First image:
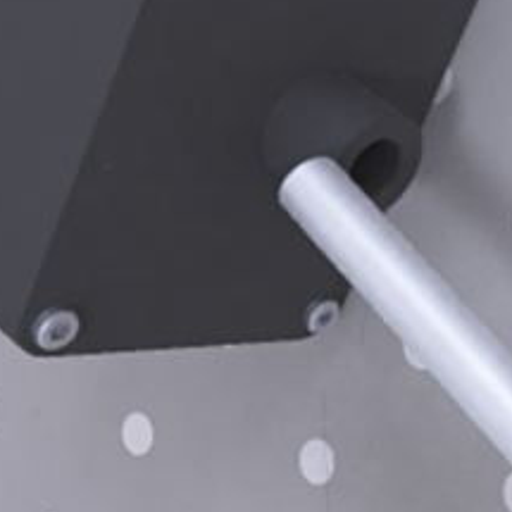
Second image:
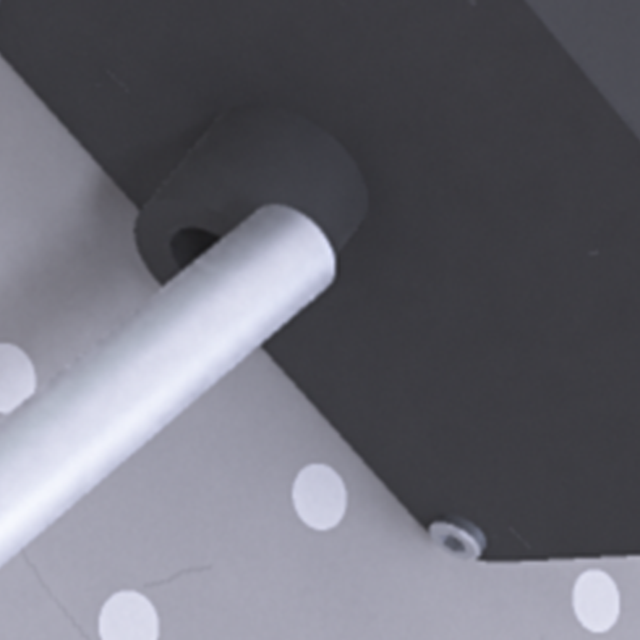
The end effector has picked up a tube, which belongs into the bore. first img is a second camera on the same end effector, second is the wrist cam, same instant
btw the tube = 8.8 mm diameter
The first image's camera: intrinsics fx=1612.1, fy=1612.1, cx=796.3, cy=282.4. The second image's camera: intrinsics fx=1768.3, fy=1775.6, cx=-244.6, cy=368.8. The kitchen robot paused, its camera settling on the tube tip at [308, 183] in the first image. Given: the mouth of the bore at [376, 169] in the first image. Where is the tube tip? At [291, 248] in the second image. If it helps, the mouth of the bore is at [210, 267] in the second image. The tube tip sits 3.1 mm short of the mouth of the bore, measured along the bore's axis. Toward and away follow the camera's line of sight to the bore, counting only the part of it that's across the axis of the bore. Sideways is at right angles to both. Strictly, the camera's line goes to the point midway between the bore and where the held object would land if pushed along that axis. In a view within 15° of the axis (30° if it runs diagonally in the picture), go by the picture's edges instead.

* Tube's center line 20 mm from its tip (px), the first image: [398, 282]
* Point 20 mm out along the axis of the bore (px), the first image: [474, 240]
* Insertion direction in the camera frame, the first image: [-0.77, -0.51, 0.38]
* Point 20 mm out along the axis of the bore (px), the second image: [94, 414]
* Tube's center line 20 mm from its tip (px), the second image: [139, 375]
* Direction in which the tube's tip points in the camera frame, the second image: [0.74, -0.55, 0.38]
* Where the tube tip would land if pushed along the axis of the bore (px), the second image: [310, 224]
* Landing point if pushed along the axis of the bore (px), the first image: [293, 172]
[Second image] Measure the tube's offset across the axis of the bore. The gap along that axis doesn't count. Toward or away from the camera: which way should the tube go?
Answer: Away from the camera
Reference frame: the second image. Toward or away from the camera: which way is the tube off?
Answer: Toward the camera
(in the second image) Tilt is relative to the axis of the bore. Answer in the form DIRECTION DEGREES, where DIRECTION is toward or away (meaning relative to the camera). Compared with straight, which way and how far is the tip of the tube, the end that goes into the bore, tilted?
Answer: away 4
